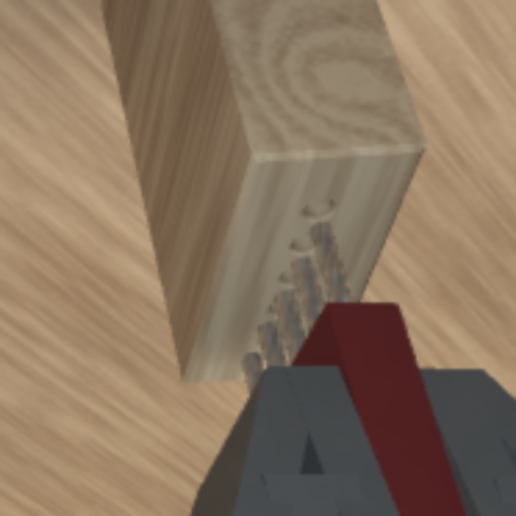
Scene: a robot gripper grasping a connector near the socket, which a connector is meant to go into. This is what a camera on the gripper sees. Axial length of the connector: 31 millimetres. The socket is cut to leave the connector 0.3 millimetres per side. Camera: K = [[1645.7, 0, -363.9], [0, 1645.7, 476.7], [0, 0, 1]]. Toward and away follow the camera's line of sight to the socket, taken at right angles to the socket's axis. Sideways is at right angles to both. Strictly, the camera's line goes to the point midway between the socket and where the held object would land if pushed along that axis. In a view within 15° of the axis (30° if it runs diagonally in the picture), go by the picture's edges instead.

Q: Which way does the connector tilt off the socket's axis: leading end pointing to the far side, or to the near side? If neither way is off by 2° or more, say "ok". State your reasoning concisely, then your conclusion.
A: Leading end at (283, 296)
10 mm back along its center line: (315, 415)
If it were straight, that would be at (315, 414)
The difference has a component of 0.6 px to the far side
At about 8.23 px/mm, that's 0.6 / 8.23 = 0.1 mm
Its tail end leans asin(0.1 / 10) = 1° that way, so its leading end points to the near side
So: ok

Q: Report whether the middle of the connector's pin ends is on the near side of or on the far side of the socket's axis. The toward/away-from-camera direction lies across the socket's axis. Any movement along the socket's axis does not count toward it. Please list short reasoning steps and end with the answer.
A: Leading end at (283, 296), socket at (294, 277)
Gap along the axis ≈ 3.9 mm
Pushed straight in, it lands at (272, 254)
Its miss has a component of 28.6 px to the near side
Scale that way ≈ 8.59 px/mm
Offset = 28.6 / 8.59 = 3.3 mm
So: Near side

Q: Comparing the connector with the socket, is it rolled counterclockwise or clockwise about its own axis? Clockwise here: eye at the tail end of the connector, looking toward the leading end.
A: Clockwise

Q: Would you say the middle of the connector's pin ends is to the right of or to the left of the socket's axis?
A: Left
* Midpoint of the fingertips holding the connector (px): (332, 433)
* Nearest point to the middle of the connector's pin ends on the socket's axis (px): (306, 319)
